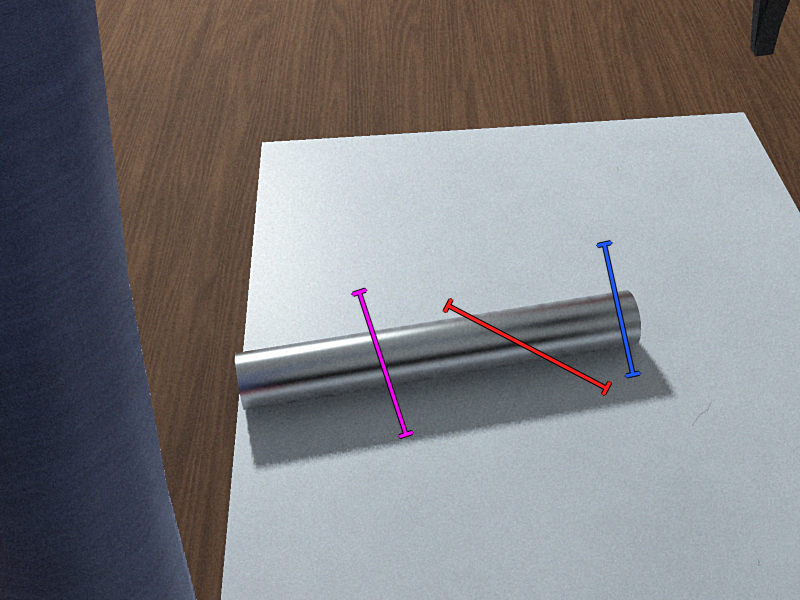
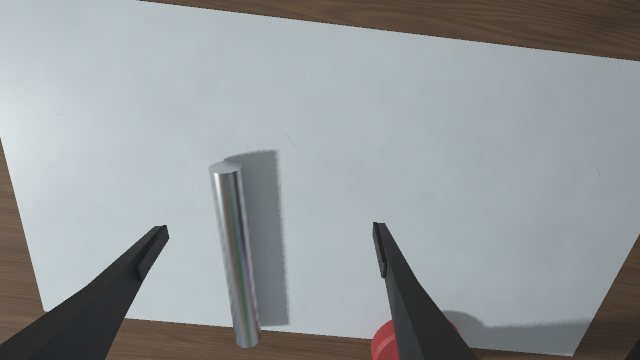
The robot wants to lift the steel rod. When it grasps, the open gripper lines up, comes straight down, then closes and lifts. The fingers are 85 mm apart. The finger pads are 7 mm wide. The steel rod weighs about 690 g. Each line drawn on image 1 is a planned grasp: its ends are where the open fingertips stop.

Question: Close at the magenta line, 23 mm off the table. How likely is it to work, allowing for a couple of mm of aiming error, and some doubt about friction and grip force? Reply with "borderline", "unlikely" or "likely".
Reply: unlikely
